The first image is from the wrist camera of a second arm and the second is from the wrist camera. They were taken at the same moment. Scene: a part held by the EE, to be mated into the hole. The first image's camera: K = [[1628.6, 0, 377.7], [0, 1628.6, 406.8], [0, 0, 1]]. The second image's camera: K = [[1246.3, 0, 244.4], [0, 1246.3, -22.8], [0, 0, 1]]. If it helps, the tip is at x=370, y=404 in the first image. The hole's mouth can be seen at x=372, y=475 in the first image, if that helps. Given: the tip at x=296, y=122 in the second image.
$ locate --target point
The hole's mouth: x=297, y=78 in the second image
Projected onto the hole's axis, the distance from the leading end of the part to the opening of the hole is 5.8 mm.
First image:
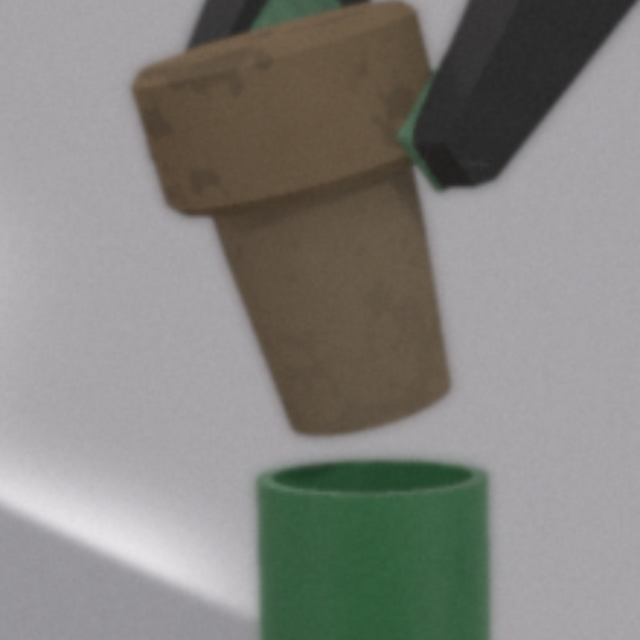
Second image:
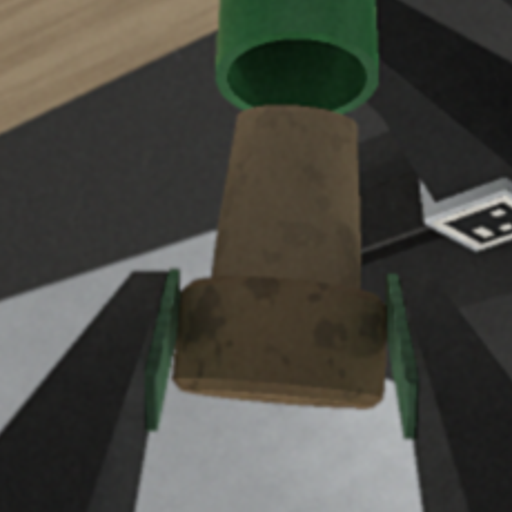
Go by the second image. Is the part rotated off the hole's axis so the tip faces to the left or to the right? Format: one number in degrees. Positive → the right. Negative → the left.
+4.0

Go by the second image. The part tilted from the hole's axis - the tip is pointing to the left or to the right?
right

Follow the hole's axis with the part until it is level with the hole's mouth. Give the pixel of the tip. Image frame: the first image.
x=371, y=475

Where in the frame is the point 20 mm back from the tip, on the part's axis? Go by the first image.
x=305, y=164

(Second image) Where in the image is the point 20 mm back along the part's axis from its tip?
x=283, y=301

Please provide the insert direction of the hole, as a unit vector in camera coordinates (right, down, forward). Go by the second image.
[0.03, -0.79, 0.62]

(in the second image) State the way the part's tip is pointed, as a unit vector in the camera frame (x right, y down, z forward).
[0.09, -0.93, 0.36]

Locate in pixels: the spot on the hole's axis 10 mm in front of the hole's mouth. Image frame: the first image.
x=370, y=352

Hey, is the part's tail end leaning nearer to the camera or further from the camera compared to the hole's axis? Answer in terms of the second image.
further

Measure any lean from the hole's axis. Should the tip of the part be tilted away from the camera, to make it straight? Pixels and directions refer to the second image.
Yes

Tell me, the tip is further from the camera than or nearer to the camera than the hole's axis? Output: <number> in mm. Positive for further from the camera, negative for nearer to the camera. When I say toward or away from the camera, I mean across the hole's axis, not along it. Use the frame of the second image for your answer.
+0.1

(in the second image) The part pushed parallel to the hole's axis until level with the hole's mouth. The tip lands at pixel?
x=296, y=79

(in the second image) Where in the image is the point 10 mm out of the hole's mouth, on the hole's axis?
x=297, y=153
